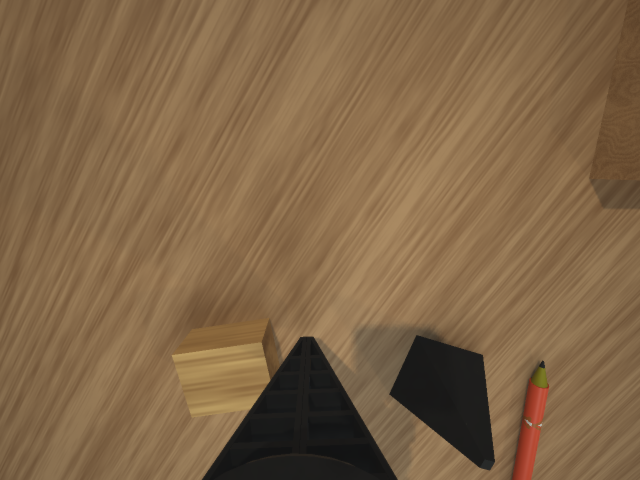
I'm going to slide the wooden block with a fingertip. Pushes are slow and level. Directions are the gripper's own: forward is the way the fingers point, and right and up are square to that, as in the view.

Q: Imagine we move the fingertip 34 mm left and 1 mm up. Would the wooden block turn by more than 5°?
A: Yes.
